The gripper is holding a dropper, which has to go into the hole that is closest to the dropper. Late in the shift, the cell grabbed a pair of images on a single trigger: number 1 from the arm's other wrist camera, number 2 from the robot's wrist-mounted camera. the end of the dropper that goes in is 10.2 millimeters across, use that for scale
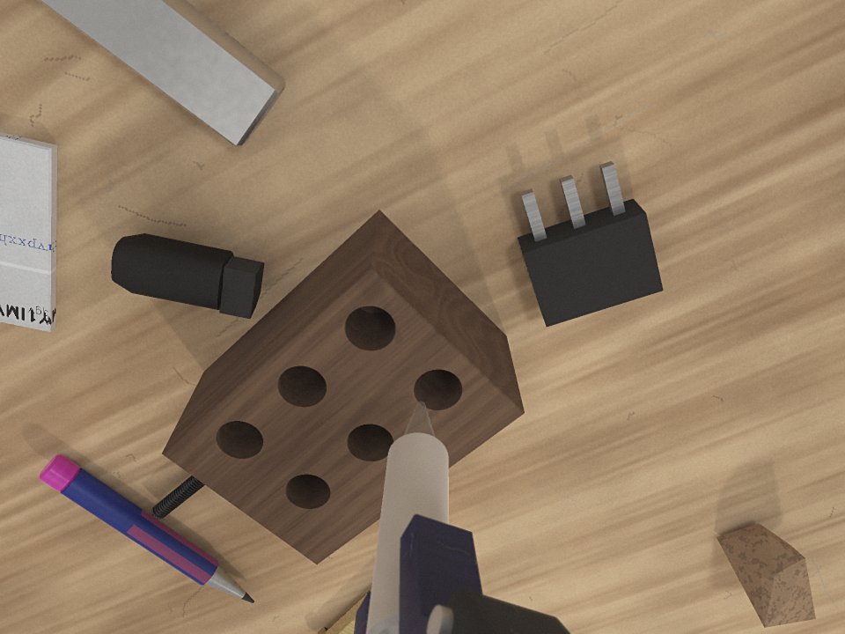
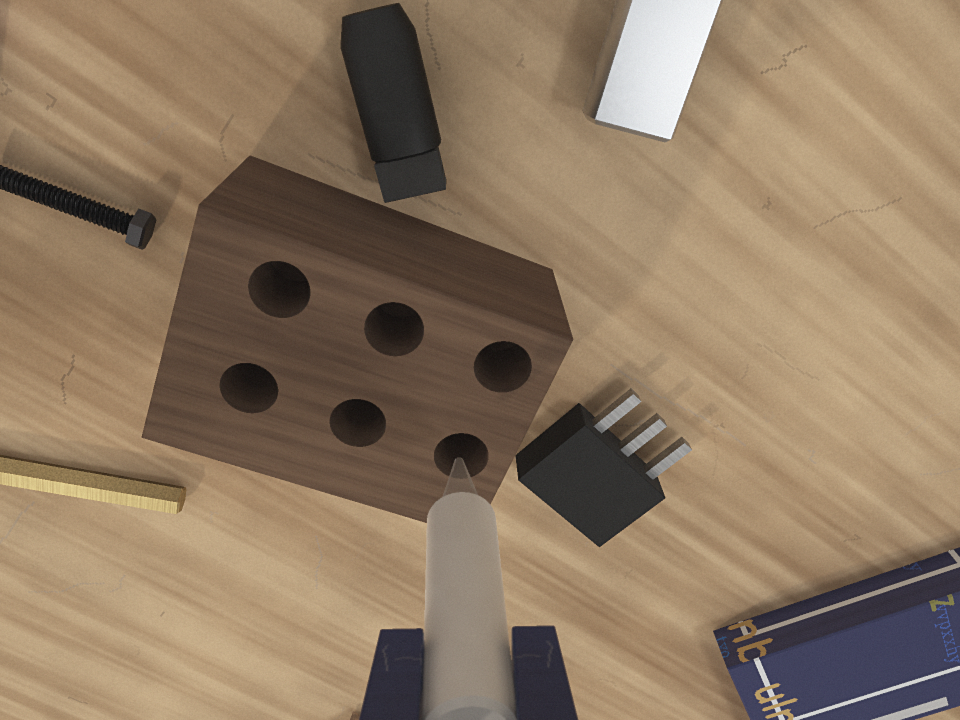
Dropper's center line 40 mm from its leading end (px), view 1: [415, 507]
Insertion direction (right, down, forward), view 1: [-0.01, -0.46, 0.89]
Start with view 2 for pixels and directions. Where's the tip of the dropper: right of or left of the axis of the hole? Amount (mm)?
Left, 0.5 mm
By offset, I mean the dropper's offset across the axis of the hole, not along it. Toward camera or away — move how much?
4.9 mm away from the camera.
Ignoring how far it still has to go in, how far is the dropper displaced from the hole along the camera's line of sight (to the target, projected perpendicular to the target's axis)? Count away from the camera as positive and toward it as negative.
-4.9 mm
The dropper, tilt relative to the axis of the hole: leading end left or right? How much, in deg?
Left, 1°
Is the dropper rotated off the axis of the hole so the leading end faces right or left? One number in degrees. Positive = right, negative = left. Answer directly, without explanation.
-1
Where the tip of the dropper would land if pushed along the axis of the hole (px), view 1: [421, 385]
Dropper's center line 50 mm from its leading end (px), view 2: [465, 615]
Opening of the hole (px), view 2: [461, 456]
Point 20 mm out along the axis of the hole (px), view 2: [461, 507]
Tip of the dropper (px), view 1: [421, 404]
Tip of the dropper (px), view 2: [458, 461]
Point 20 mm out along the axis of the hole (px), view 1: [440, 434]
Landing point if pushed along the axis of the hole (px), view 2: [458, 439]
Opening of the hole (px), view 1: [438, 390]
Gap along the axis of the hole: 9.2 mm
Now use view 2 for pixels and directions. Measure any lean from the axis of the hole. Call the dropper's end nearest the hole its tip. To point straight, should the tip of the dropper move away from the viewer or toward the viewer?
toward
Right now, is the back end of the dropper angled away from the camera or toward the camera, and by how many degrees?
Toward the camera, 3 degrees
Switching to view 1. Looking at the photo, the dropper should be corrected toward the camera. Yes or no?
No
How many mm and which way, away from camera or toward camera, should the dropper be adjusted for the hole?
1.8 mm away from the camera.
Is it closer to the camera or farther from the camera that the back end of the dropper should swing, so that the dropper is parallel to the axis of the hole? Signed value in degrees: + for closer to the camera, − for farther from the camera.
-2
